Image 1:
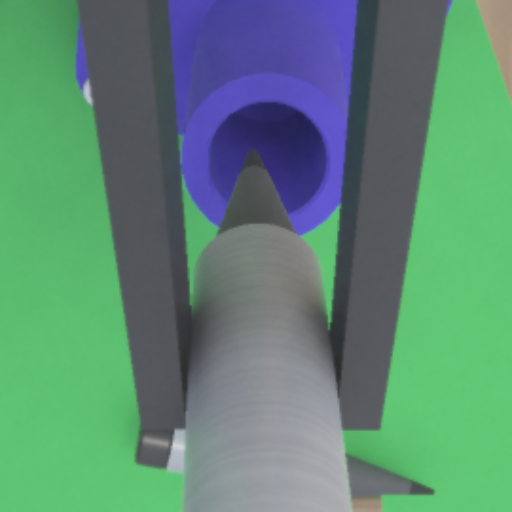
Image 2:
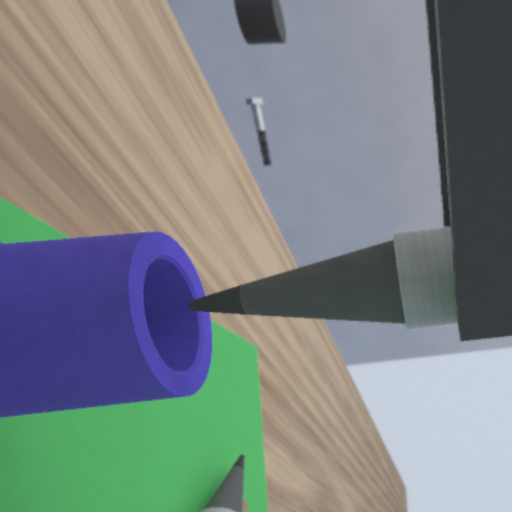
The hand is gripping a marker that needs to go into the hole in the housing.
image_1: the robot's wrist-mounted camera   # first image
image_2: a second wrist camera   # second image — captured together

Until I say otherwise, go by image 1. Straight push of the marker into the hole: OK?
Not yet. Shift the marker 3 mm right and 4 mm away from the camera. Then push it straight in.
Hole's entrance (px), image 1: (267, 164)
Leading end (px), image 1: (252, 154)
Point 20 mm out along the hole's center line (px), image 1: (267, 225)
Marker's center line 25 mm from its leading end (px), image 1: (256, 234)
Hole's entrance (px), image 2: (176, 315)
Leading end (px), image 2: (190, 305)
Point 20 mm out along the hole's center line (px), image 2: (286, 304)
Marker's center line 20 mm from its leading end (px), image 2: (304, 293)
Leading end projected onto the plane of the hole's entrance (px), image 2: (163, 308)
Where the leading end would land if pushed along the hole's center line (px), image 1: (253, 141)

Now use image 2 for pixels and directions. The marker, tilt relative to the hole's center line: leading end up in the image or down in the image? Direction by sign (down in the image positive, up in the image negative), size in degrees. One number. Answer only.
+1.0
